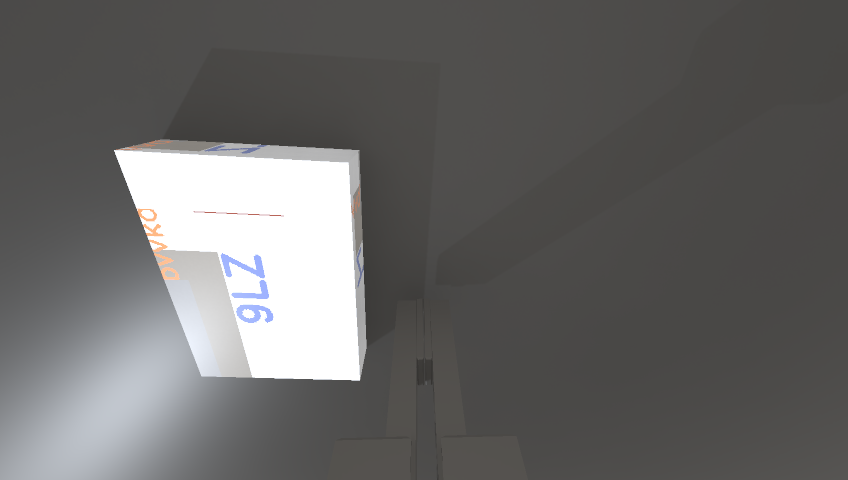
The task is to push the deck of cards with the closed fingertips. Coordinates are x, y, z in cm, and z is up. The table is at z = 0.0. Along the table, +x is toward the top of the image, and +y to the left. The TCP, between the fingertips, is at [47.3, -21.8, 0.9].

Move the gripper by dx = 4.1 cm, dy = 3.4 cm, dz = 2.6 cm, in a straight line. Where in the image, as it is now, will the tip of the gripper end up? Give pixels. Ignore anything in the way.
[283, 250]

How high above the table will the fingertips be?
3.5 cm

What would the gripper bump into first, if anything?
Nothing
